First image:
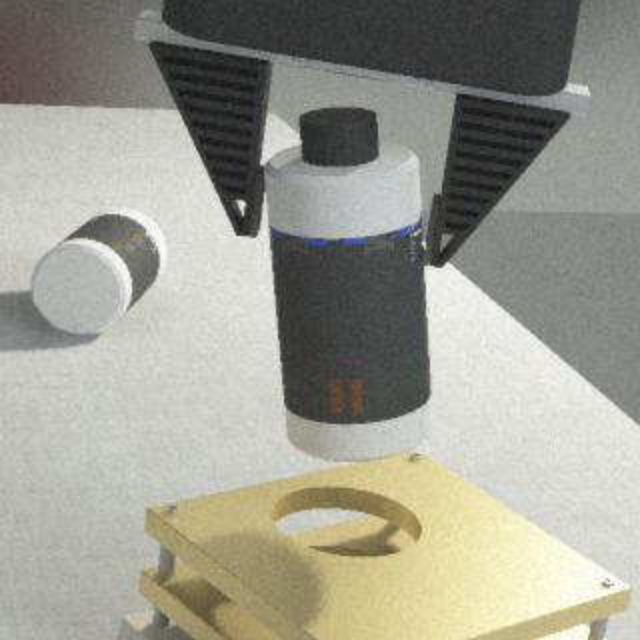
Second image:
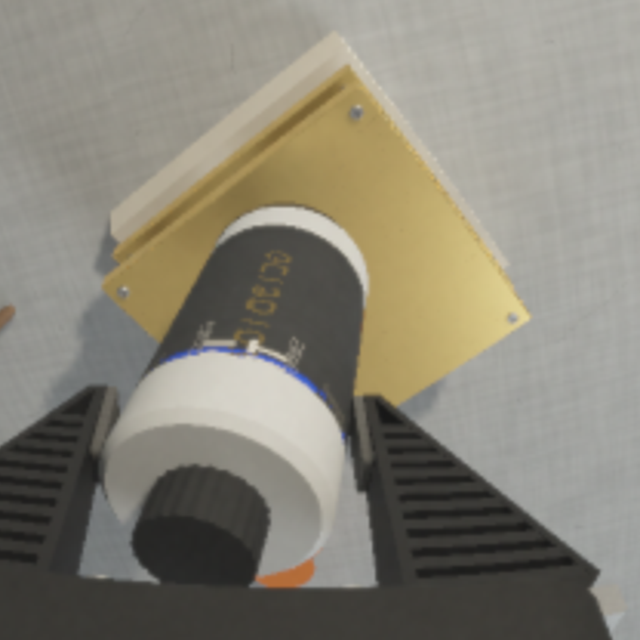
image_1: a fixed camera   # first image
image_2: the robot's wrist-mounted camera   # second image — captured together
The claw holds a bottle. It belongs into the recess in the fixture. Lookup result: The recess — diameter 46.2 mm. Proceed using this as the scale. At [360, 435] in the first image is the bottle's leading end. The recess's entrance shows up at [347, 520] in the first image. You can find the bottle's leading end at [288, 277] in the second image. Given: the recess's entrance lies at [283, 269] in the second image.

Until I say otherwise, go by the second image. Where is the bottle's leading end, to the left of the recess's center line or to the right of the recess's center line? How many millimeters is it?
right, 1.5 mm

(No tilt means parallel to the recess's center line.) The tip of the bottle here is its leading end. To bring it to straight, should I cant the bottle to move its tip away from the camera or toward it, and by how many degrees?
Tip toward the camera, 2°

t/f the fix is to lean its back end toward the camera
false

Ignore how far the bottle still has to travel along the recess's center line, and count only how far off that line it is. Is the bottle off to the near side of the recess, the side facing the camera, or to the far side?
near

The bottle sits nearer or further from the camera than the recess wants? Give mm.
Nearer, 10.9 mm.

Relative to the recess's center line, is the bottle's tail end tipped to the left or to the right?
left

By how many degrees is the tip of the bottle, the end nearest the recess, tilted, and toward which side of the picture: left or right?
11° to the right
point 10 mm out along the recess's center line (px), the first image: [351, 491]
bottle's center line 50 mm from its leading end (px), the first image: [349, 280]
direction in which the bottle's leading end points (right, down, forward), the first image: [0.01, 0.92, 0.40]
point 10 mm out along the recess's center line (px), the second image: [284, 285]
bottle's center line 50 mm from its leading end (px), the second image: [252, 385]
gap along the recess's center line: 24.0 mm
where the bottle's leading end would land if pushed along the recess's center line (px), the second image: [285, 238]
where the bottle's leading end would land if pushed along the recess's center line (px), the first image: [350, 505]

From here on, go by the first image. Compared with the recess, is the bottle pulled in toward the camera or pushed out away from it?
Pushed out

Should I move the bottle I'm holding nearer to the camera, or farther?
I should move it nearer.

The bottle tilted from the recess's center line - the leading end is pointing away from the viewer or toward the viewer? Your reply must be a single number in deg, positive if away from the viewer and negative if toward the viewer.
-1
